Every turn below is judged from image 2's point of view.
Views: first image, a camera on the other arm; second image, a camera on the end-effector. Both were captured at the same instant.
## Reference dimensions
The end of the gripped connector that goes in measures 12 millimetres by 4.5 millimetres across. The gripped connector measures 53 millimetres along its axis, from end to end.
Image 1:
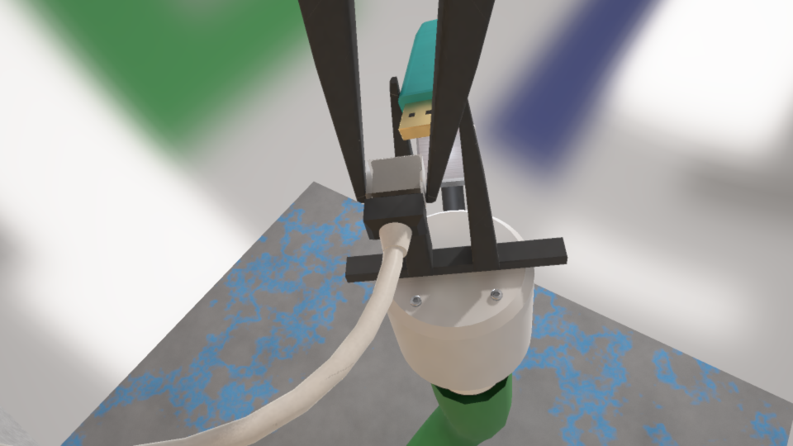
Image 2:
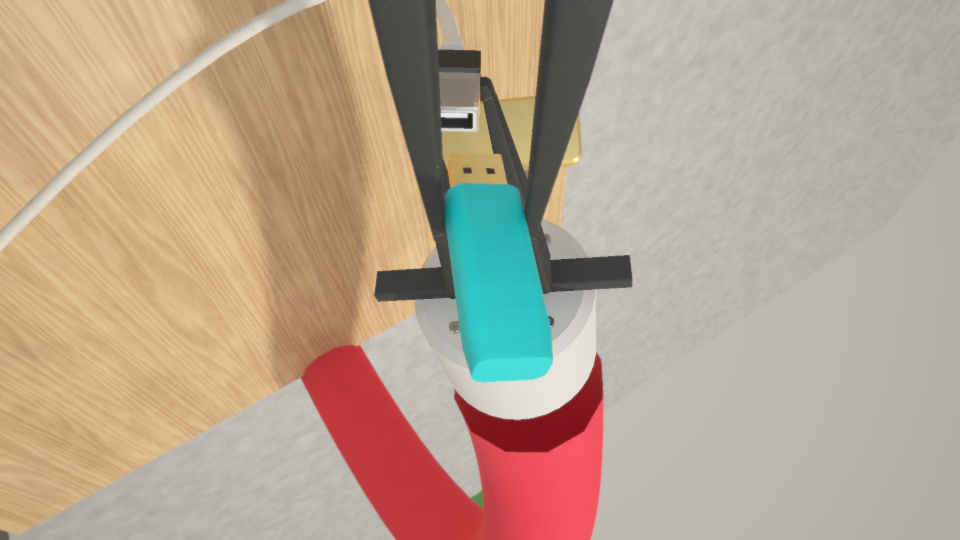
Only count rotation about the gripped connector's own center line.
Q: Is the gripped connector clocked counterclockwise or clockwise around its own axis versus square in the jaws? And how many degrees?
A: clockwise, 9.8°
